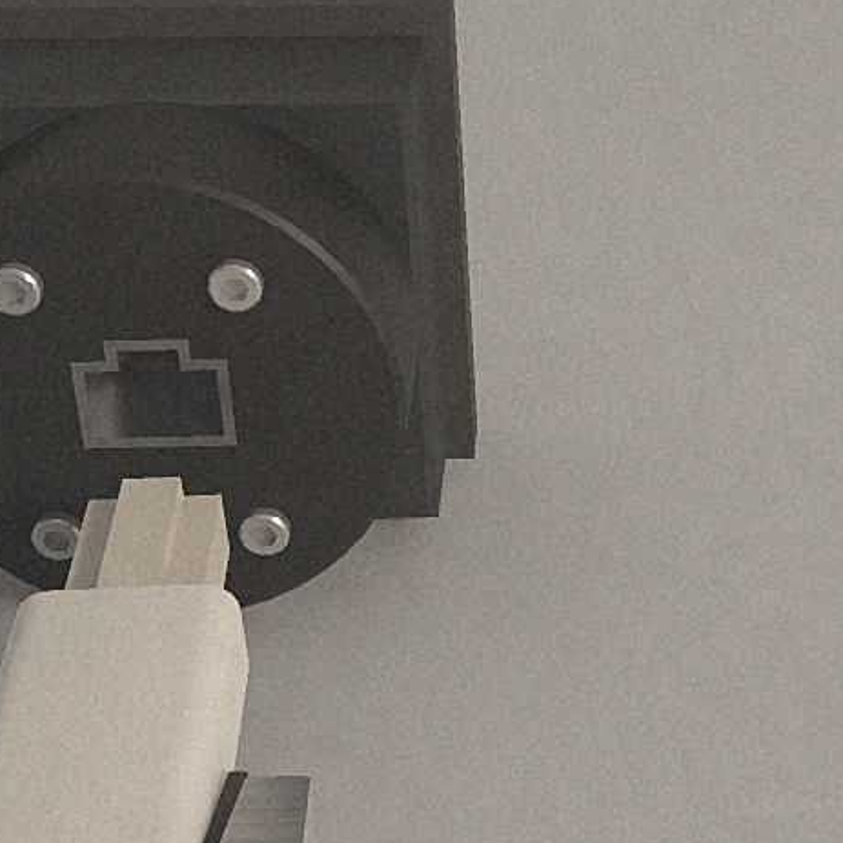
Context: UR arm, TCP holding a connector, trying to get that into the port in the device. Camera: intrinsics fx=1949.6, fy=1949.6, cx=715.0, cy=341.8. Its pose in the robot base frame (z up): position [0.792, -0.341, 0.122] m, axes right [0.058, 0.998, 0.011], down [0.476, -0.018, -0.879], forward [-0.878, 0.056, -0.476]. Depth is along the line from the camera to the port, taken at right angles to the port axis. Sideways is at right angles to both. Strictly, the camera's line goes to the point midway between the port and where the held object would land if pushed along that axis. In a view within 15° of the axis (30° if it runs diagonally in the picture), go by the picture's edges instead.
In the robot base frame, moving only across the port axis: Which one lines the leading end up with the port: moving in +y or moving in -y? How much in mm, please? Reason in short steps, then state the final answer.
Move right ≈ -4.2 mm, along [0.00, 0.92, -0.40]
Move away from the camera ≈ -4.5 mm, along [0.00, -0.40, -0.92]
y: -4.2 × 0.92 + -4.5 × -0.4 = -2.1 mm
So: -y, 2.1 mm

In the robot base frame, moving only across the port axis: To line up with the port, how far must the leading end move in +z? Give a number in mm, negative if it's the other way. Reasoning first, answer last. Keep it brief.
Move right ≈ -4.2 mm, along [0.00, 0.92, -0.40]
Move away from the camera ≈ -4.5 mm, along [0.00, -0.40, -0.92]
z: -4.2 × -0.4 + -4.5 × -0.92 = 5.8 mm
So: 5.8

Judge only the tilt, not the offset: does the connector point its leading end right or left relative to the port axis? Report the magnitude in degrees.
Left, 4°

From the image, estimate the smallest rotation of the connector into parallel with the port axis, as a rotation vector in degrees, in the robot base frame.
[0, -6, -2]

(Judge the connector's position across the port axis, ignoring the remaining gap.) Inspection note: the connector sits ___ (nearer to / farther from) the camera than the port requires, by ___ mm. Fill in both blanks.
Farther from, 4.5 mm

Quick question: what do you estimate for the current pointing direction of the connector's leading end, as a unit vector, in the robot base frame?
[-0.99, -0.04, 0.10]

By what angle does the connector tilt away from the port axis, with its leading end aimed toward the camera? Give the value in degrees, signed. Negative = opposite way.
4

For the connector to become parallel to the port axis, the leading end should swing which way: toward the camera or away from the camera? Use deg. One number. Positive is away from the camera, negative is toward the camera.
4

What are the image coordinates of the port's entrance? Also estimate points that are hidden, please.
[154, 404]

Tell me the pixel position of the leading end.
[160, 524]

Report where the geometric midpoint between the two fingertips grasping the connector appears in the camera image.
[110, 813]

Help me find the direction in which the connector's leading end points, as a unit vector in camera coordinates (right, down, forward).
[-0.09, -0.56, 0.82]

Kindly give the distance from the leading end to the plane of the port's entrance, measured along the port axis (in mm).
11.8 mm

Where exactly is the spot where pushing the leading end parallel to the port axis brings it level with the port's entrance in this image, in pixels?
[184, 455]

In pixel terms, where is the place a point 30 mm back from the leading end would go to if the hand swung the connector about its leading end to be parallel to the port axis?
[86, 740]

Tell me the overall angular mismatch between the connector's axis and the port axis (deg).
6°
